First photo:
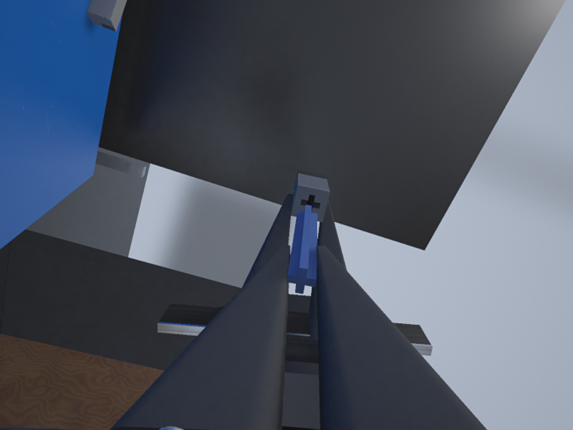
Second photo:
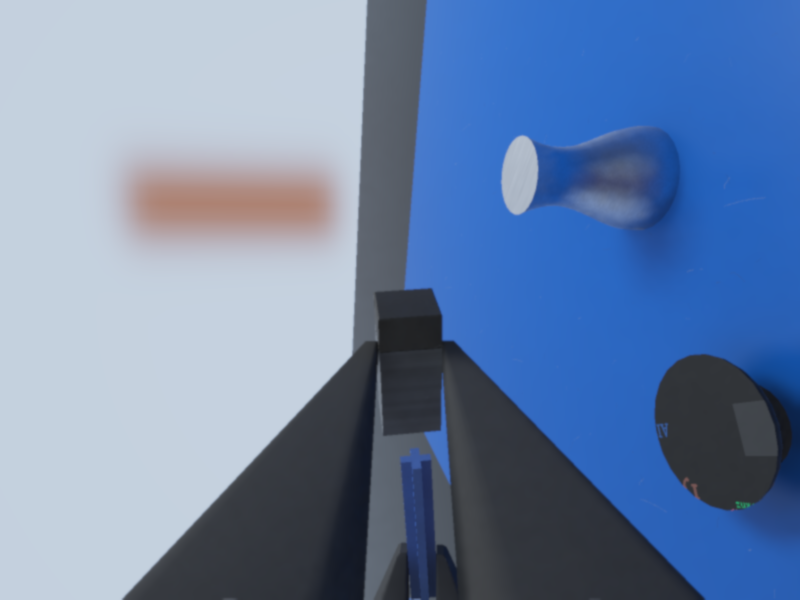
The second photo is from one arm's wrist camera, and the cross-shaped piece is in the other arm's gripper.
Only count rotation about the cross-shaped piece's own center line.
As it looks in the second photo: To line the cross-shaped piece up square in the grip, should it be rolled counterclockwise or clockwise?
clockwise
